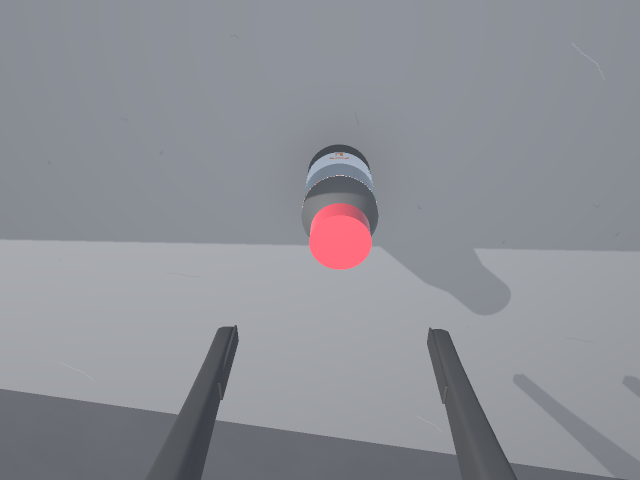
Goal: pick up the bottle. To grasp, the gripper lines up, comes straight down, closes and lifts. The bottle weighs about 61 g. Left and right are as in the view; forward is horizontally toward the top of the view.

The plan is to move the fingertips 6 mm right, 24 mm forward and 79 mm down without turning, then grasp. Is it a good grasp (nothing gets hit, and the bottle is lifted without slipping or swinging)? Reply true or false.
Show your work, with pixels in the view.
Open fingertips: (277, 183) and (417, 183)
Their height above the table: 62 mm
Way in: clear.
The fingers overlap it by 5 mm from their tips.
They meet a corner or a slope.
That's too steep for friction to hold.
Answer: false
